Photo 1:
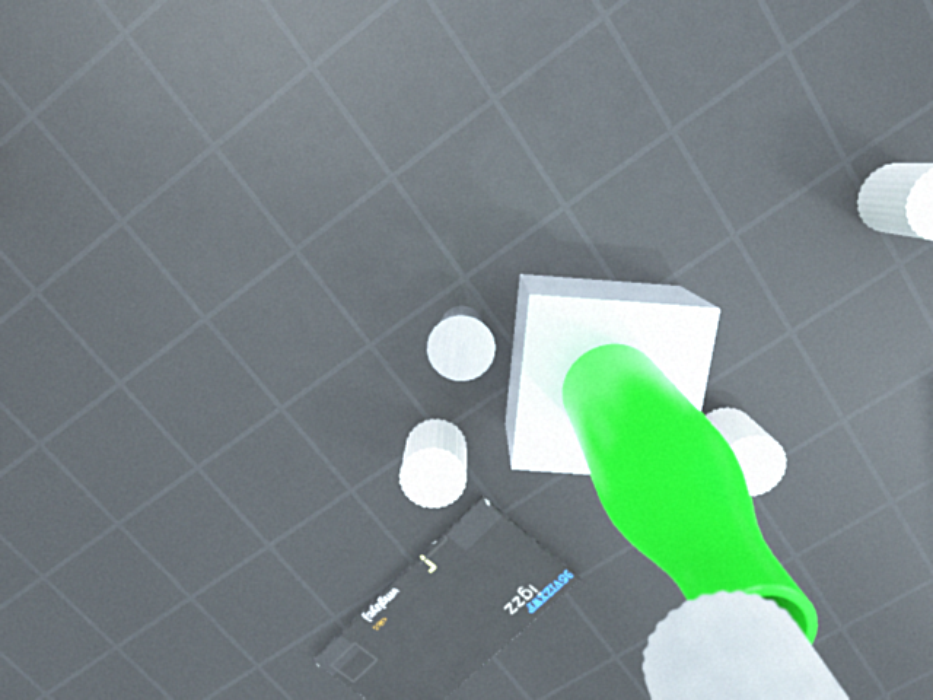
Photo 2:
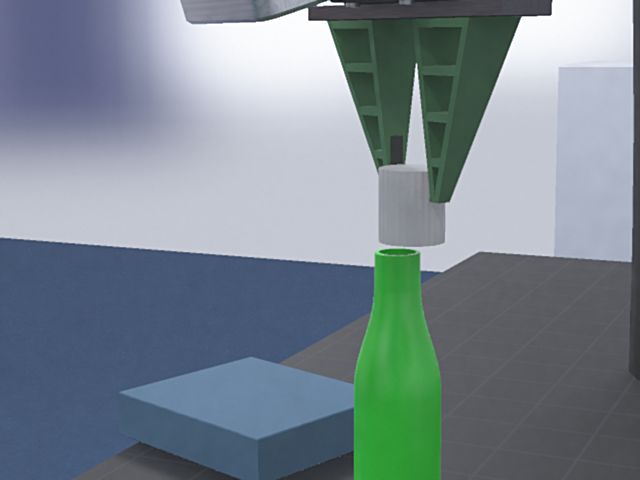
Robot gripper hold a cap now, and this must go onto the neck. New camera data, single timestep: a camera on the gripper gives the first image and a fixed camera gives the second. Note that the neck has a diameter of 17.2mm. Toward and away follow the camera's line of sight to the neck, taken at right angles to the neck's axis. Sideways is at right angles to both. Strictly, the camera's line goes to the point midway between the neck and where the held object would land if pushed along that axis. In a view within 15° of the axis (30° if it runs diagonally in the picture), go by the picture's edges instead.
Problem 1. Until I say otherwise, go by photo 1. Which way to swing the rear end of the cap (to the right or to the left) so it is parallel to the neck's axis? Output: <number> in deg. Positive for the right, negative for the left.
0
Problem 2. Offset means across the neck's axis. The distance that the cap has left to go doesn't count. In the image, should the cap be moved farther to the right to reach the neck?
Yes
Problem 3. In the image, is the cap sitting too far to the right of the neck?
No
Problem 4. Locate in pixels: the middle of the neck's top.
[763, 631]
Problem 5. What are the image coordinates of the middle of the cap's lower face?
[721, 658]
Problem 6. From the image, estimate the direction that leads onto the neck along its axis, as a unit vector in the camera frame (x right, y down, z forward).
[0.00, -0.28, 0.96]
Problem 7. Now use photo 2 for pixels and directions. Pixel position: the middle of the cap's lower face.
[411, 241]
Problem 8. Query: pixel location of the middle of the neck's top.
[397, 251]
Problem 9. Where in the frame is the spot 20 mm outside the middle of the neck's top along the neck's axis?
[397, 198]
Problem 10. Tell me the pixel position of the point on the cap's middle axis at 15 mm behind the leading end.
[412, 200]
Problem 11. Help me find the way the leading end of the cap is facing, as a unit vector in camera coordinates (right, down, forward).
[0.01, 0.99, 0.17]
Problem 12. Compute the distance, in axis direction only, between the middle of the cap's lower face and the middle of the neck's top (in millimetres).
5
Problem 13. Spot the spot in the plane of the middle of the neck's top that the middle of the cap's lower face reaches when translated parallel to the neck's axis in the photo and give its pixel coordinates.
[411, 255]
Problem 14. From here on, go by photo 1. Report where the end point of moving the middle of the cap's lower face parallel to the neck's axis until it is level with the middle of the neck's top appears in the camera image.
[709, 634]
